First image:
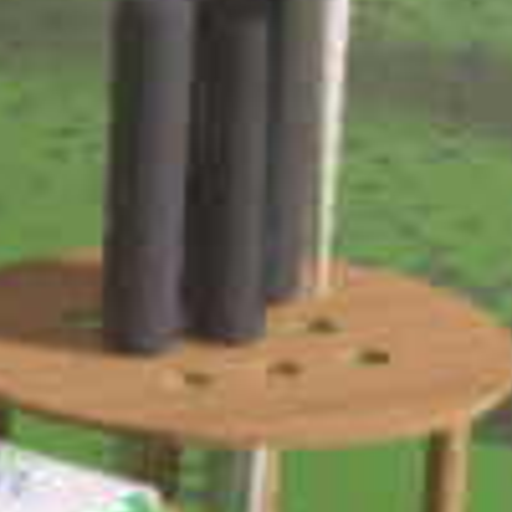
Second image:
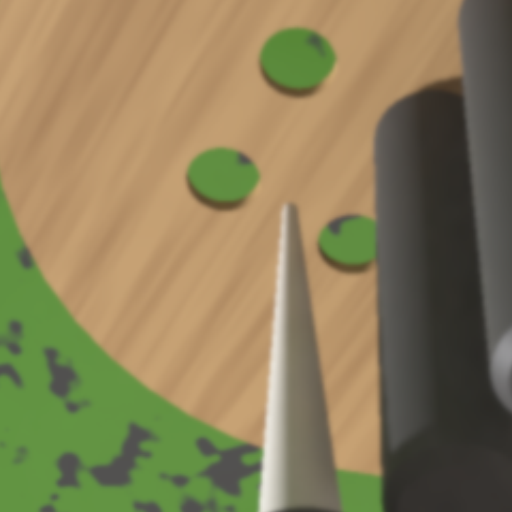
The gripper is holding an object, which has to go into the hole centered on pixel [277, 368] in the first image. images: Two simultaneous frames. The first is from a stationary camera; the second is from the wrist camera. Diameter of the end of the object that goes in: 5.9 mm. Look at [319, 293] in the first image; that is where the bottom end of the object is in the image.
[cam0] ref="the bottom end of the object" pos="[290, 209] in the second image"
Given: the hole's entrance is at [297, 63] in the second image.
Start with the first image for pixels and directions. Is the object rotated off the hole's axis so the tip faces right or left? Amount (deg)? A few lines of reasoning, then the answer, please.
Tip at [319, 293]
30 mm back along its center line: [323, 62]
If it were straight, that would be at [333, 63]
The difference has a component of 9.9 px left
At about 8.1 px/mm, that's 9.9 / 8.1 = 1.2 mm
Its rear end leans asin(1.2 / 30) = 2° that way, so its tip points right
Answer: right, 2 deg
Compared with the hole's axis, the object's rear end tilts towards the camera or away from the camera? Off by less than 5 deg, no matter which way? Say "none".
none
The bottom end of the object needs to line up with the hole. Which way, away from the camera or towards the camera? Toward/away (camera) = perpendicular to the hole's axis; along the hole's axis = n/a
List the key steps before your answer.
The first image: tip at [319, 293], hole at [277, 368]
The second image: tip at [290, 209], hole at [297, 63]
Let g be the gap along the axis, d the offset away from the first image's camera, and s the offset to the right in the first image
s ≈ 4.6 mm
In the first image it looks 9.9 mm out along the axis: 0.95 g + 0.32 d = 9.9
In the second image it looks 11.6 mm out along the axis: 0.48 g + 0.75 d + 0.45 s = 11.6
Solving: g = 7.8 mm, d = 7.7 mm
Answer: towards
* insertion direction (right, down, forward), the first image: [-0.02, 0.96, 0.28]
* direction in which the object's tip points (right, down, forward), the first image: [0.01, 0.97, 0.26]
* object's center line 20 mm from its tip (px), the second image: [295, 360]
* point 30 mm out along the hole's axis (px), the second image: [288, 280]
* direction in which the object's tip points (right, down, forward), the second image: [-0.08, -0.68, 0.73]
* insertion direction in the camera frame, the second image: [-0.03, -0.69, 0.73]
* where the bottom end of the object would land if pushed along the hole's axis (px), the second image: [292, 157]
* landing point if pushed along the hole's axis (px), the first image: [315, 351]
